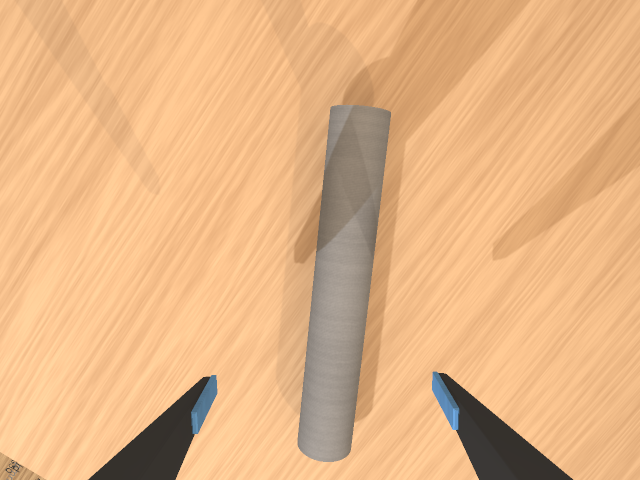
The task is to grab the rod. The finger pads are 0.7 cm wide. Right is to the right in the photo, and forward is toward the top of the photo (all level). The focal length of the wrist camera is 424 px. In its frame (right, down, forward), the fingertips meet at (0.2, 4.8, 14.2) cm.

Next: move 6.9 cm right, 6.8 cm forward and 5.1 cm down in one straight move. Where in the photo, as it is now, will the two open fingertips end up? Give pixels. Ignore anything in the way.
(400, 179) and (567, 176)

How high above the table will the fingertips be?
-0.7 cm

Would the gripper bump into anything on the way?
Yes.

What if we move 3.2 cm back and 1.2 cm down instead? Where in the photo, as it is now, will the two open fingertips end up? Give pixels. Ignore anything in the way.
(228, 448) and (419, 445)

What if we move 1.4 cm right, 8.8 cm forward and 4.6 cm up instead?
(214, 77) and (578, 70)

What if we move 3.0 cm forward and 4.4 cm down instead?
(239, 268) and (407, 265)
